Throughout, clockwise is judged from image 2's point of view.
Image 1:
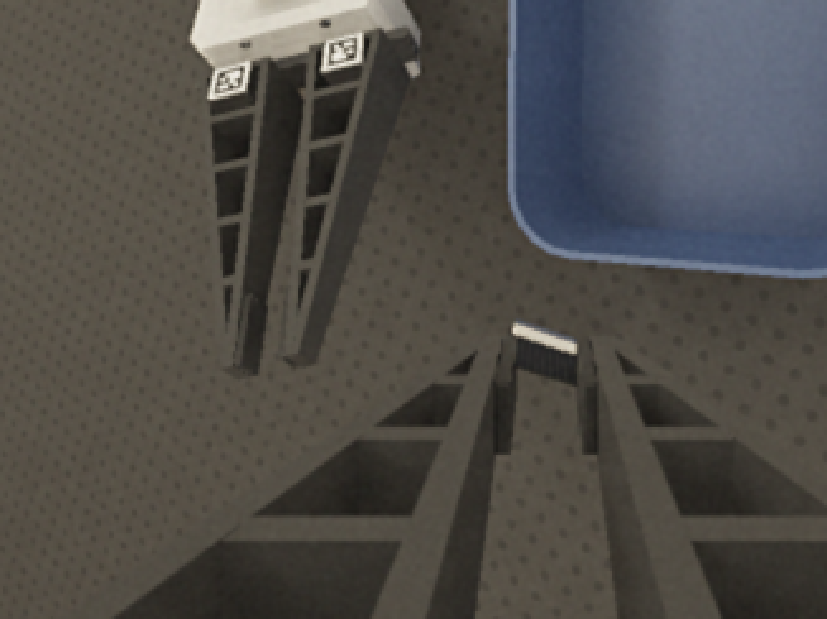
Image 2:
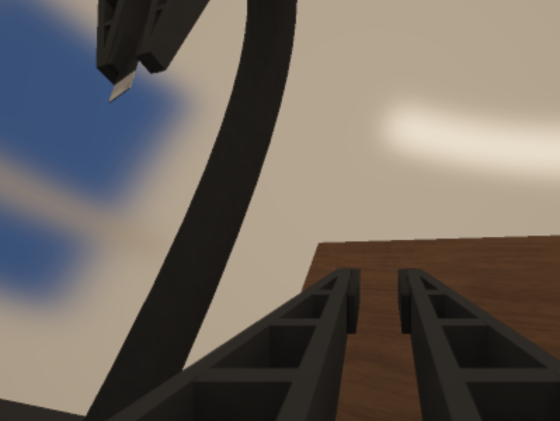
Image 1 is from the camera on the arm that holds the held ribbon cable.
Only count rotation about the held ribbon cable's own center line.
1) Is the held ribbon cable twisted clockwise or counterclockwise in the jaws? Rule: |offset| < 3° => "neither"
Counterclockwise
